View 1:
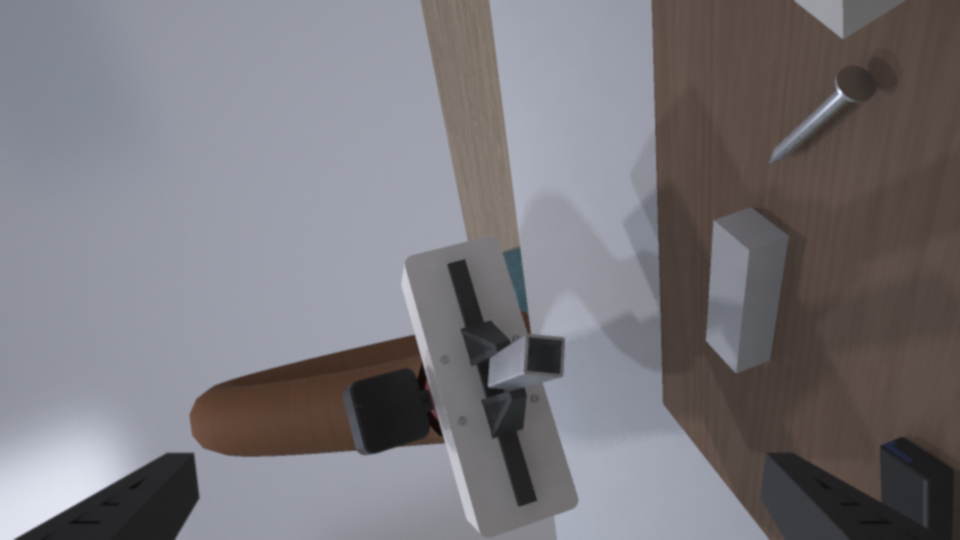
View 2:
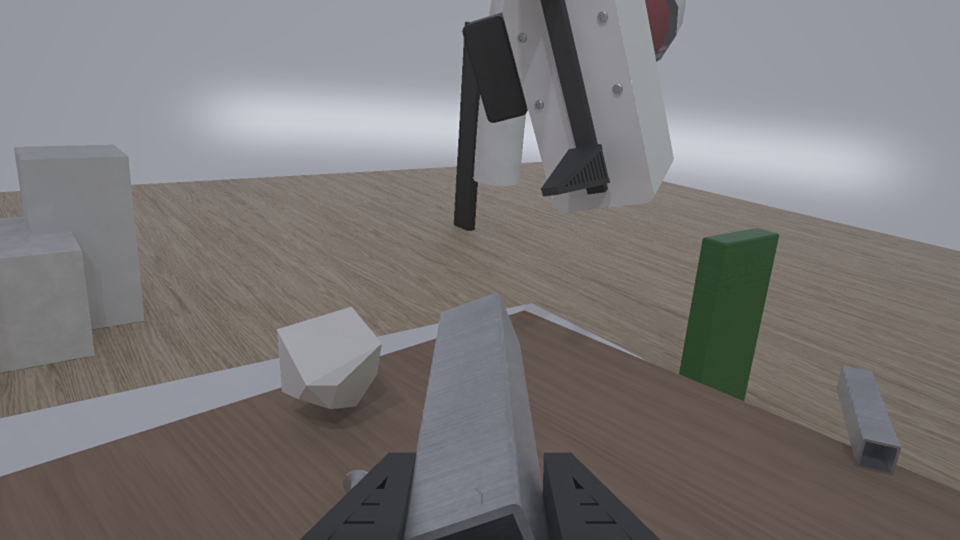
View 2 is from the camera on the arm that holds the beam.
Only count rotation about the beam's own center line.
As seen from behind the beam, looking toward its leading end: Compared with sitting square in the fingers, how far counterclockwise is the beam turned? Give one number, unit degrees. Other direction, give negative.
21.0
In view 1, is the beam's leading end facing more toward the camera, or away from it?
Toward
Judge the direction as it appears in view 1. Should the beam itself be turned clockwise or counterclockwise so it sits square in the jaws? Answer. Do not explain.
Counterclockwise
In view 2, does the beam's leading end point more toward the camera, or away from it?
Away
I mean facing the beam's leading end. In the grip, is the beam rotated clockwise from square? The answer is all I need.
Yes
